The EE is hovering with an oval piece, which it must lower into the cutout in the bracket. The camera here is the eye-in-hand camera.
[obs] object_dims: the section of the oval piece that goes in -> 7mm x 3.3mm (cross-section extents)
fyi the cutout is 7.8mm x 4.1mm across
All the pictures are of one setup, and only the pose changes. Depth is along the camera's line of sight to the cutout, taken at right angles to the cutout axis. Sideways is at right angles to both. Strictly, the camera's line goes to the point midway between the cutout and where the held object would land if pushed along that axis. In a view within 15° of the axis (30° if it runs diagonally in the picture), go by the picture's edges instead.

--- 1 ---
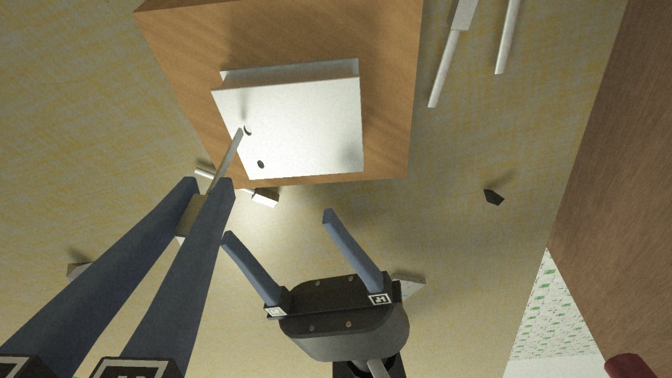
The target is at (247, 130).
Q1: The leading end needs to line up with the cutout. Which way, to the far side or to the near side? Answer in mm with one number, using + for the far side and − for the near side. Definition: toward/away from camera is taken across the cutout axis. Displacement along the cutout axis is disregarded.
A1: 1

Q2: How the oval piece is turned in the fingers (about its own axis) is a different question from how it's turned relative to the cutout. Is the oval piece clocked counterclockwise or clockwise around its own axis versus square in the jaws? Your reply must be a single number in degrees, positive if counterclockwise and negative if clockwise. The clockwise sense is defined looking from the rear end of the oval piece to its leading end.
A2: -4.5

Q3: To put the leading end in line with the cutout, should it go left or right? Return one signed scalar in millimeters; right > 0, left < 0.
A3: 3

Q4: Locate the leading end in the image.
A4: (240, 132)

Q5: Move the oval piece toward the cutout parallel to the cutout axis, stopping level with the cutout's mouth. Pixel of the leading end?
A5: (242, 126)

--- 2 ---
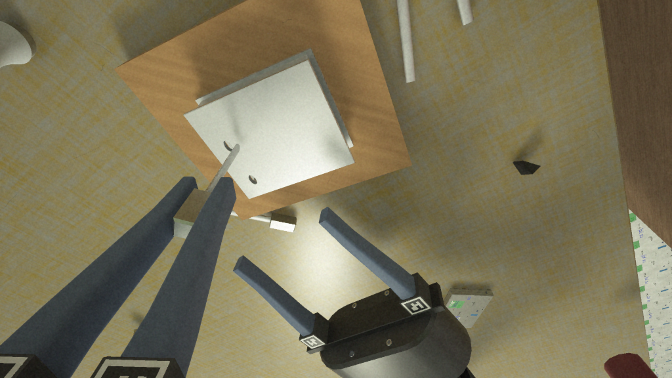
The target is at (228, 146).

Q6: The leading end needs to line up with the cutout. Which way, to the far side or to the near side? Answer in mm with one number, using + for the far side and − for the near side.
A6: 5

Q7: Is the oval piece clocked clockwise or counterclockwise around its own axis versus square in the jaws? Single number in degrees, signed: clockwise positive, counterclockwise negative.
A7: 18.0

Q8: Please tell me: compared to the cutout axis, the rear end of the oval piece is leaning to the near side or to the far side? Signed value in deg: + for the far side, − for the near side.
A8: -3.9

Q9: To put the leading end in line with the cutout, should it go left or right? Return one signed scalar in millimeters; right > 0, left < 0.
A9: -5

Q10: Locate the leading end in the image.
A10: (237, 148)

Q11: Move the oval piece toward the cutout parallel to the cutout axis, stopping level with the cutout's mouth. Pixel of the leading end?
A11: (239, 143)

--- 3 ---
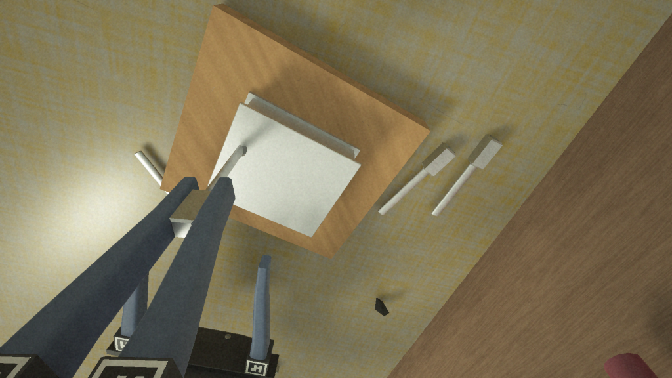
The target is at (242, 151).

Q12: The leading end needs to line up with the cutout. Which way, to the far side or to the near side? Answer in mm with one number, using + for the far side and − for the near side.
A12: 1

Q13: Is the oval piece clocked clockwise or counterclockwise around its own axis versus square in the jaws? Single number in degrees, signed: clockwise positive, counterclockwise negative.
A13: 4.0

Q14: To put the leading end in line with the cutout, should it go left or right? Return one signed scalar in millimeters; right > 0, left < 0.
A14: 2

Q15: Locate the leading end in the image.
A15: (240, 150)

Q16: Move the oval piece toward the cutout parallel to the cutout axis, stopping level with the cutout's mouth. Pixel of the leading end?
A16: (241, 148)

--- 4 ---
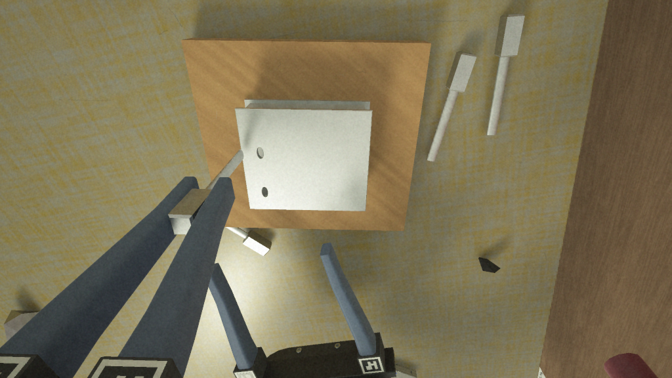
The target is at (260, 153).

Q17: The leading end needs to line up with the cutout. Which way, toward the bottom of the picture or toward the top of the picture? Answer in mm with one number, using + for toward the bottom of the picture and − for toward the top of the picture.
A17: 1

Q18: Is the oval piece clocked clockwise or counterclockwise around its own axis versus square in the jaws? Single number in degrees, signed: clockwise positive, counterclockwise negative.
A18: 0.0

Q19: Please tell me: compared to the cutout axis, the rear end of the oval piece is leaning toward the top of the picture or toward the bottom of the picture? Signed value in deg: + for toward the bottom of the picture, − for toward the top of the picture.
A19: -1.3

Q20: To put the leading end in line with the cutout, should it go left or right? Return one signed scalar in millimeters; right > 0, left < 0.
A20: 10

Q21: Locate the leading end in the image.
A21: (240, 154)

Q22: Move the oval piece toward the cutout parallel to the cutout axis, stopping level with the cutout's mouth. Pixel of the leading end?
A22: (243, 151)

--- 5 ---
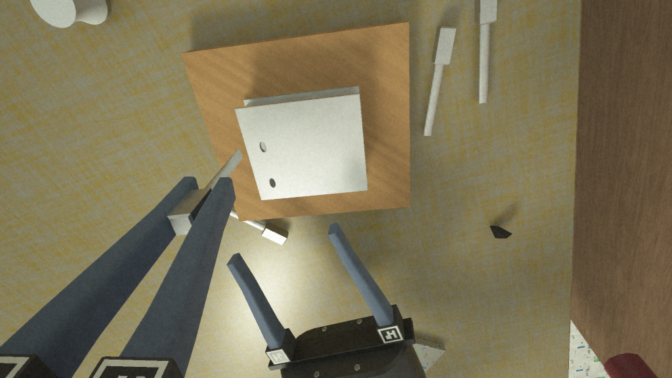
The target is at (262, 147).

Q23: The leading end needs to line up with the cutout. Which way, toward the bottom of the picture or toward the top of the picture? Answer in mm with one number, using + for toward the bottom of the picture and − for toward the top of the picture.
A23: 5

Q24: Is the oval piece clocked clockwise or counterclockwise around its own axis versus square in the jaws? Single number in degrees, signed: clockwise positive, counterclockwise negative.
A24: -8.9

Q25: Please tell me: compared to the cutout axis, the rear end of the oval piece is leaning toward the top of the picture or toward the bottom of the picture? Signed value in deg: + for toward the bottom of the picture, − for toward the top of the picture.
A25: -2.5

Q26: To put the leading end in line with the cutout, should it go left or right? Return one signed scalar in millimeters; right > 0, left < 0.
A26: 9

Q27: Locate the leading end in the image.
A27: (239, 154)

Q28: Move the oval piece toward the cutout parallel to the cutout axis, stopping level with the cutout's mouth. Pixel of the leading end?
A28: (249, 140)

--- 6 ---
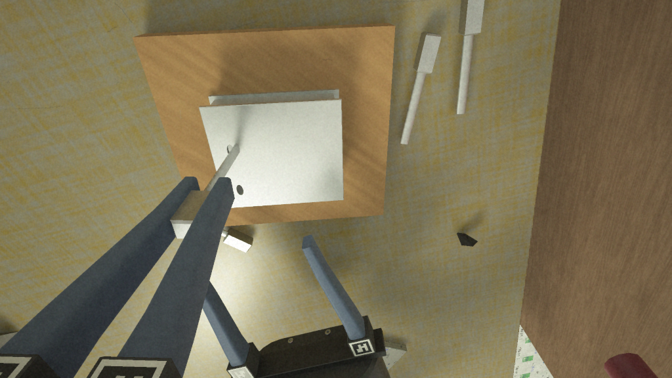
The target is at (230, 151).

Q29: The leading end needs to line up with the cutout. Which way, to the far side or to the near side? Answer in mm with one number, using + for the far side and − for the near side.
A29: 3

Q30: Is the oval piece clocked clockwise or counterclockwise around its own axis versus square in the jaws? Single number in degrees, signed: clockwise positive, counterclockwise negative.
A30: 0.8

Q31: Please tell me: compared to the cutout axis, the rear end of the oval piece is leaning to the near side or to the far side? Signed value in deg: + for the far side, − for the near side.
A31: 3.5

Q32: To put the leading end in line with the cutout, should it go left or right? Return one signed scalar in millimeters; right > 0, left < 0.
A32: -3

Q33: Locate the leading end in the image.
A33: (237, 148)

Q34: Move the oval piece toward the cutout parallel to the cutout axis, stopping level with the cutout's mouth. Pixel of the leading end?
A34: (237, 148)

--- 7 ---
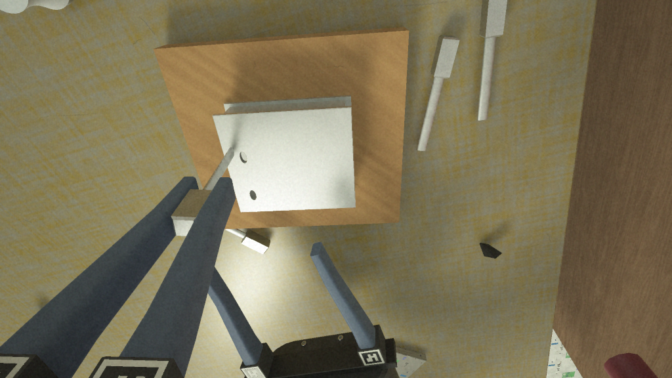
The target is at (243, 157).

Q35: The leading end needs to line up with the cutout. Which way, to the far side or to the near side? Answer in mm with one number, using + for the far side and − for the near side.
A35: 0

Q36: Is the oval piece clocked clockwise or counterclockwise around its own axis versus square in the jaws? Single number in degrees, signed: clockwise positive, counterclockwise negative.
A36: 4.0

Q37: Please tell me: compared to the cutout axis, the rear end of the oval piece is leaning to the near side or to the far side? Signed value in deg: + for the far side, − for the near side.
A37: -4.2

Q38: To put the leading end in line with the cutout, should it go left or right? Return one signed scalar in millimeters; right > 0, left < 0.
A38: 7

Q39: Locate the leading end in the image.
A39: (231, 152)

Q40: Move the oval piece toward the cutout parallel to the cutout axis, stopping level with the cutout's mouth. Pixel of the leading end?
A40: (232, 150)

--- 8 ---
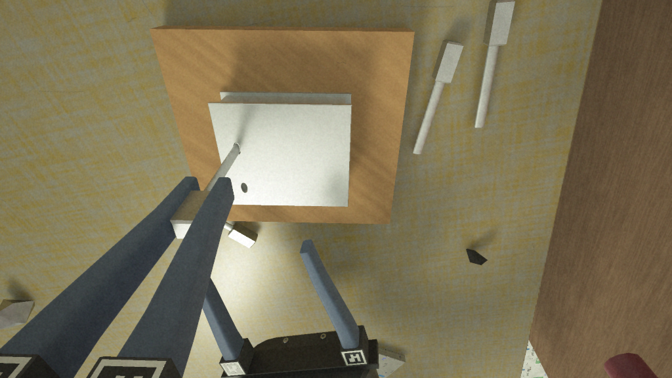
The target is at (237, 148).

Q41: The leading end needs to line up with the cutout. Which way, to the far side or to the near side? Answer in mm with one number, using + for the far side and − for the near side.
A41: 0

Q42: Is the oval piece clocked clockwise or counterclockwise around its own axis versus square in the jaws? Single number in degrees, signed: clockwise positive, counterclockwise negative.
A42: 0.0

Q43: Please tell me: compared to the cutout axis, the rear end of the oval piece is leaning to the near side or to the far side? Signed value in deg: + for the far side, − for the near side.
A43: 0.0

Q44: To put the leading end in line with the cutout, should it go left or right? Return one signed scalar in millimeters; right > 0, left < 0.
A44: 0

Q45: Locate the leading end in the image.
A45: (237, 148)

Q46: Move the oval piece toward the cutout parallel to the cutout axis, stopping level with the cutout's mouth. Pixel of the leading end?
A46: (237, 148)
